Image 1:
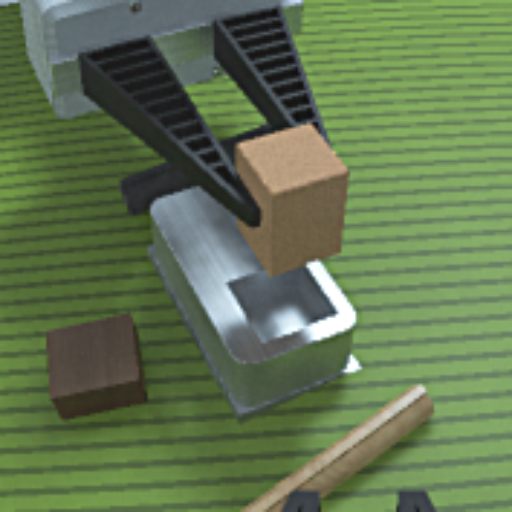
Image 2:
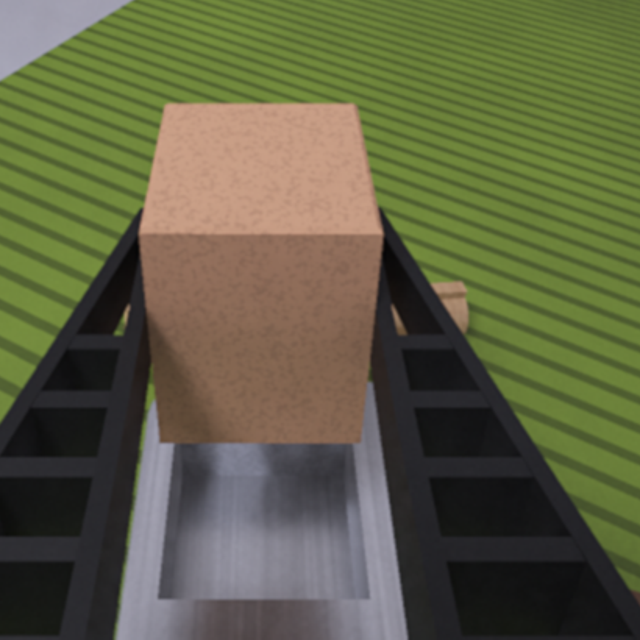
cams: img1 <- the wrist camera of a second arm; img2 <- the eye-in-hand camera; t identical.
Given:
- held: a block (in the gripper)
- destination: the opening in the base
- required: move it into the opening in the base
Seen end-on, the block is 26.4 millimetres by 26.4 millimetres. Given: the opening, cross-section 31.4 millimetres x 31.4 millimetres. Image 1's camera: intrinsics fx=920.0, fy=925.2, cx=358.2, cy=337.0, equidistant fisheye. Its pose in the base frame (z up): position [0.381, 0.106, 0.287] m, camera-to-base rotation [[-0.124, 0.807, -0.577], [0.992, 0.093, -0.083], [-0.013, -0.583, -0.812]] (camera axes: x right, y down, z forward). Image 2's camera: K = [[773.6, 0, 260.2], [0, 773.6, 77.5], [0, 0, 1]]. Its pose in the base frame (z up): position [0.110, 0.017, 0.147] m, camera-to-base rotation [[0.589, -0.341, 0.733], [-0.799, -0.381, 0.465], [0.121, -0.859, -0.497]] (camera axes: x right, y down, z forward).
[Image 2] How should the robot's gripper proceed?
It's lined up and straight, so push it straight in.

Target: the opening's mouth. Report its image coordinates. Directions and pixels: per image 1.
(282, 298)

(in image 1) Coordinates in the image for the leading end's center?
(288, 240)

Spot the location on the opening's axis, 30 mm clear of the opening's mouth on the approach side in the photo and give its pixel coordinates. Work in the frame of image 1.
(284, 239)

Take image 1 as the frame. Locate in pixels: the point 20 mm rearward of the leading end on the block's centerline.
(290, 196)

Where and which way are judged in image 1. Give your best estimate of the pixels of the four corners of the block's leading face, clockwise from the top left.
(238, 227), (304, 206), (338, 253), (270, 276)

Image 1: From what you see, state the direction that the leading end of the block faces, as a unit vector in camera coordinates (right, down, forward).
[-0.09, 0.62, 0.78]

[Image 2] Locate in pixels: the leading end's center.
(260, 363)

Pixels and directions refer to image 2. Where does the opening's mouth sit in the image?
(263, 496)

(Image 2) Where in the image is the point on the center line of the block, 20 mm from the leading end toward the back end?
(260, 261)

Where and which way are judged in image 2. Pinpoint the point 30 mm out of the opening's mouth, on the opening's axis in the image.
(264, 373)

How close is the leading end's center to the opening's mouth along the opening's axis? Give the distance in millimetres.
31 mm

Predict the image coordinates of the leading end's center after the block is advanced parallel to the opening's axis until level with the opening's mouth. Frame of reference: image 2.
(260, 489)

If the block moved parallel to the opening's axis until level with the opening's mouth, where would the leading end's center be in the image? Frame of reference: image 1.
(285, 299)
